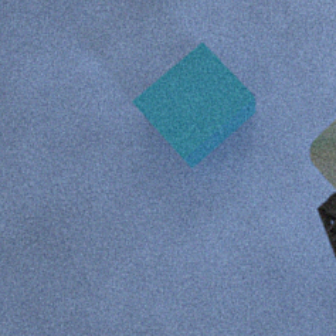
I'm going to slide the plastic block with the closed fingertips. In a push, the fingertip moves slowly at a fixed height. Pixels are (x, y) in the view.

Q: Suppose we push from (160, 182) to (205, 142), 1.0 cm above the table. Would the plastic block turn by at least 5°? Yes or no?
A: Yes
